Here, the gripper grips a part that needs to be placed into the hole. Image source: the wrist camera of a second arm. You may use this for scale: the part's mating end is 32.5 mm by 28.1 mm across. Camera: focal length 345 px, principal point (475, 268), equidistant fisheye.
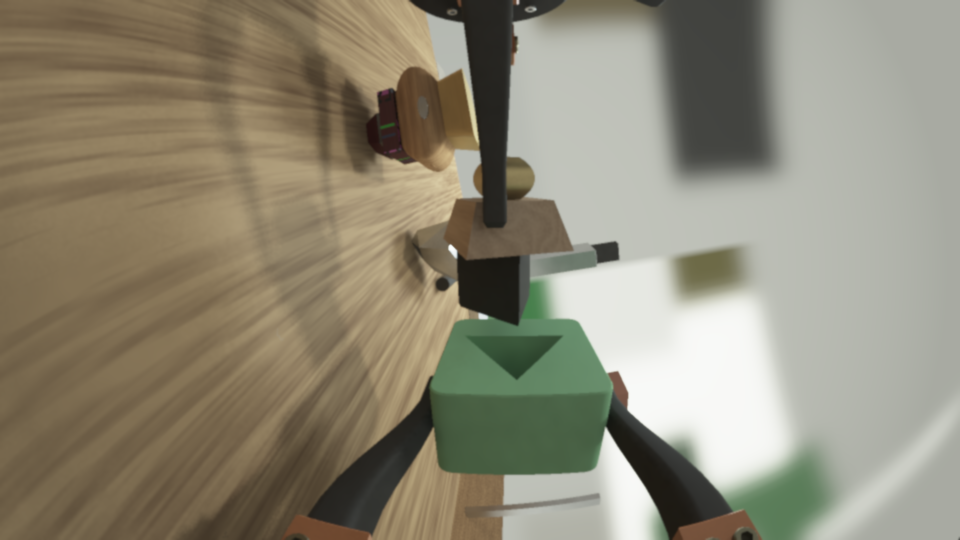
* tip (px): (502, 309)
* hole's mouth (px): (515, 348)
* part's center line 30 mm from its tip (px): (501, 237)
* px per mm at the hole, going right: 2.7
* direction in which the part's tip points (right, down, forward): [0.03, 0.97, 0.25]
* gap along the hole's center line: 9 mm
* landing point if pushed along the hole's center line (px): (502, 329)
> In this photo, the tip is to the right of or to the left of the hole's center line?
left
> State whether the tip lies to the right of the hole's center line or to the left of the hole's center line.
left
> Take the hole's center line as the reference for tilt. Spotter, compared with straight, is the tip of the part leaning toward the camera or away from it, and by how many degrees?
Away from the camera, 2°
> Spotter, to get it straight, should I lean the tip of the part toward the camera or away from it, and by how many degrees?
Toward the camera, 2°
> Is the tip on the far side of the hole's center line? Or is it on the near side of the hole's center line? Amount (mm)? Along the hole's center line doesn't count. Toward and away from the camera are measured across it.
far side, 19 mm
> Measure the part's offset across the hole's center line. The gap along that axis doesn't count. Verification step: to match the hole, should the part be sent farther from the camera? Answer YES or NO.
NO
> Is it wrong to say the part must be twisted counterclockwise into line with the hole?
Yes
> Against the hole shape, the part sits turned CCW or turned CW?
CCW
